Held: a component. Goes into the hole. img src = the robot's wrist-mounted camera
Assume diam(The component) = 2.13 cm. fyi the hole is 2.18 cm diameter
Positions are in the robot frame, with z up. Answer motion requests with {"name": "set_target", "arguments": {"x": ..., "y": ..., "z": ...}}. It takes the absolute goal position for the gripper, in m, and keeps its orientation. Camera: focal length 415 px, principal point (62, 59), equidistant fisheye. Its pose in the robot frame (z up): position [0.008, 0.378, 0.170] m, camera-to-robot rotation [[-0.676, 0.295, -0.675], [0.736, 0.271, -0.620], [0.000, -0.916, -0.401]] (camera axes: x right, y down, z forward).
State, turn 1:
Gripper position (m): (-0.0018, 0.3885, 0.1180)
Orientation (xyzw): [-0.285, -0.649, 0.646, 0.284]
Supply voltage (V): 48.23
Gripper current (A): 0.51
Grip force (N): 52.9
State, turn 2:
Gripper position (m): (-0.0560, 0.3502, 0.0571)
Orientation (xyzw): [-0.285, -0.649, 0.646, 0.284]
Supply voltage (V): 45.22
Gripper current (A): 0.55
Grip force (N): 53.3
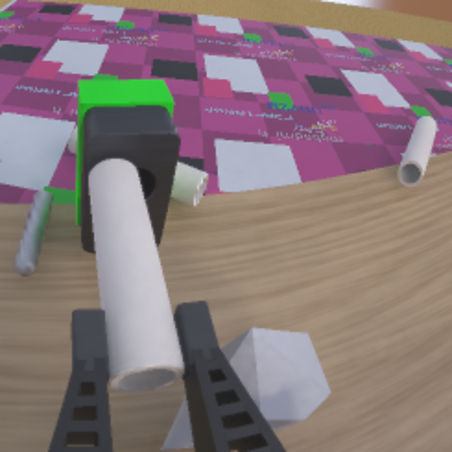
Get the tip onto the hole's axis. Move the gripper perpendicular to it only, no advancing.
{"name": "set_target", "arguments": {"x": -0.0623, "y": 0.3570, "z": 0.0487}}
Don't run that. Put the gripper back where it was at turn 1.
{"name": "set_target", "arguments": {"x": -0.0018, "y": 0.3885, "z": 0.1180}}
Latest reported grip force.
53.3 N
